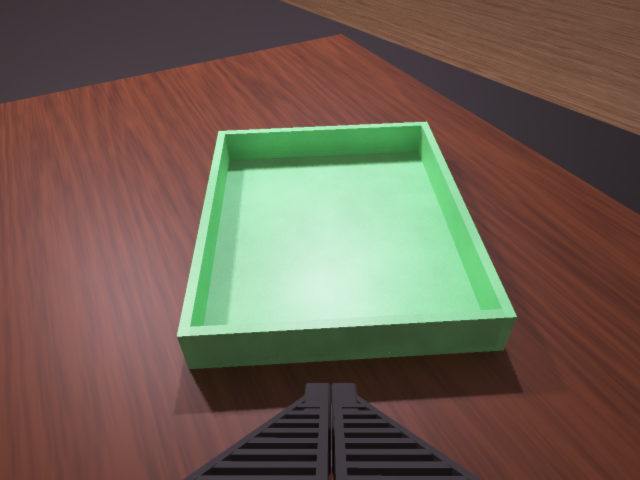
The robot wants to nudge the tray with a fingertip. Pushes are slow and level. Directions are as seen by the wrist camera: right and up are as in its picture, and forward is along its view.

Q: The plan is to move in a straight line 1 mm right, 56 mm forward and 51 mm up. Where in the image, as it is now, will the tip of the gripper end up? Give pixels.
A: [330, 244]

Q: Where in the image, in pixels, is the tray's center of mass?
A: [333, 226]

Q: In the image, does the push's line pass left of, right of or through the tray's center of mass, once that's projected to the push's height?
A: Through it

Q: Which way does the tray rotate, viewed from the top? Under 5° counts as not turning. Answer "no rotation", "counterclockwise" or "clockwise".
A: no rotation

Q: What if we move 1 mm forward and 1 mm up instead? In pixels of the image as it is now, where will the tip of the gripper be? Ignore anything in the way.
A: [330, 399]

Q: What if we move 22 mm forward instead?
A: [329, 382]

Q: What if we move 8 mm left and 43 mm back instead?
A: [301, 465]
